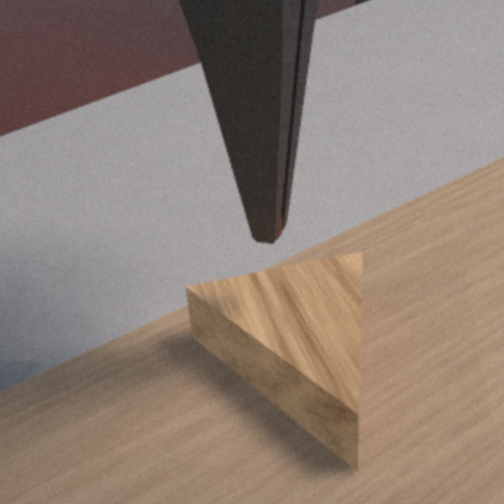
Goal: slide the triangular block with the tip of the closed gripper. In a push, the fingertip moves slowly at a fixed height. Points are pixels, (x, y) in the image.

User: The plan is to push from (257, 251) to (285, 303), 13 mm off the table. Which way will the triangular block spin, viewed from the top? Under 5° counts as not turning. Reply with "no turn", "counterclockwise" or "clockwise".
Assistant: no turn
